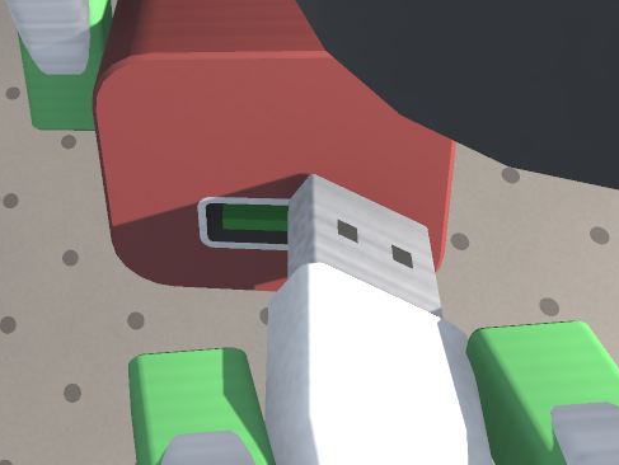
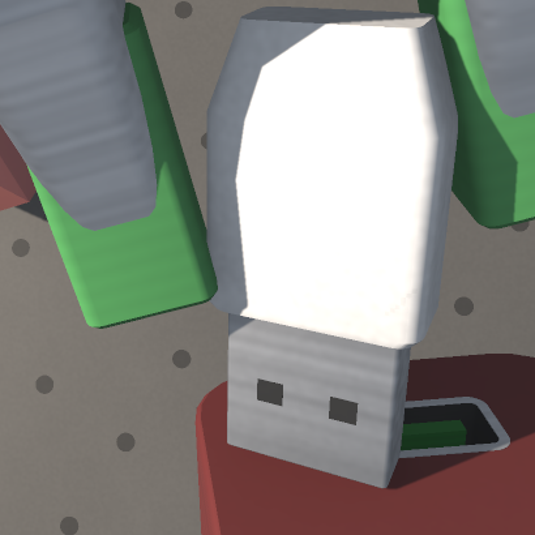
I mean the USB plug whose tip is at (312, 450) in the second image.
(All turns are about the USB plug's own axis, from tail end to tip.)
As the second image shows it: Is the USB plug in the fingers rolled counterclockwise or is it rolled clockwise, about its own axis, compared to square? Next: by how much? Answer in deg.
26° clockwise

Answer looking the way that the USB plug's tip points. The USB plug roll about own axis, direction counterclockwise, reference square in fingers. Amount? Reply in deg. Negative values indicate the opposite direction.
-26

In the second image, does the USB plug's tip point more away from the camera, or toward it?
away

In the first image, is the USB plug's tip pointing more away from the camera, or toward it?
away

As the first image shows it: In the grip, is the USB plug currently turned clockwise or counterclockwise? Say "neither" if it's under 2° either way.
clockwise

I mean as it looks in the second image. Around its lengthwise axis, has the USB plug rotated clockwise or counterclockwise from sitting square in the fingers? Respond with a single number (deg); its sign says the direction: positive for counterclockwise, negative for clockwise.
-26
